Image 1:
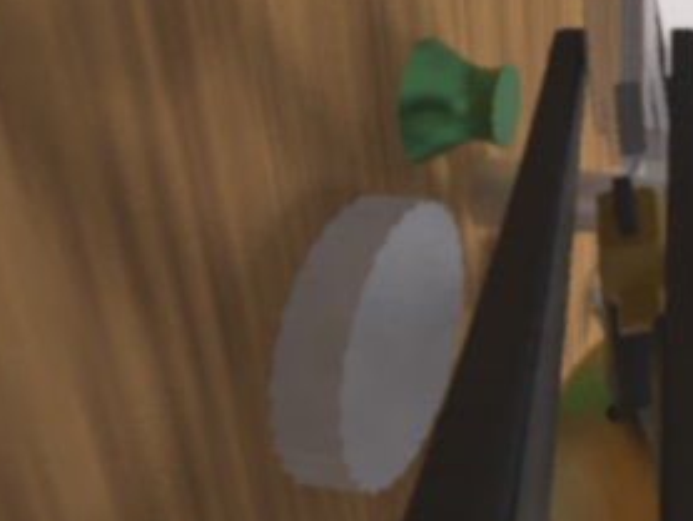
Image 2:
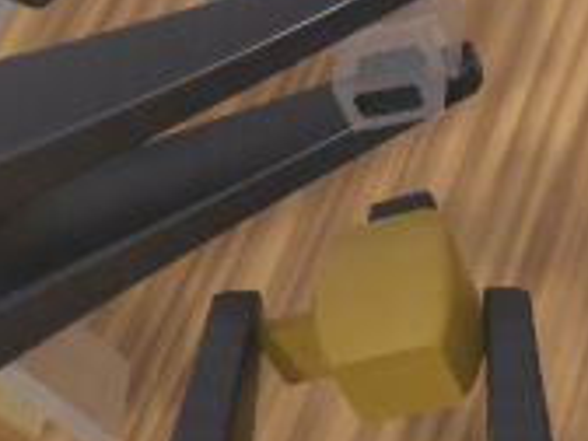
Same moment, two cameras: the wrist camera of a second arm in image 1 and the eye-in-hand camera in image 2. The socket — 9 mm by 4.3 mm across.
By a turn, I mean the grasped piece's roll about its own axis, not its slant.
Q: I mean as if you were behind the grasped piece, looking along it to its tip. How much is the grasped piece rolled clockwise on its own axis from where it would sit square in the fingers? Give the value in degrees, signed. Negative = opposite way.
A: -18
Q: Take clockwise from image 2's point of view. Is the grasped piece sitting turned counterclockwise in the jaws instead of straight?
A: Yes
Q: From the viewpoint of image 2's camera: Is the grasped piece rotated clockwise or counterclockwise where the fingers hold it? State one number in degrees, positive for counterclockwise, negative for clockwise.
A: 18
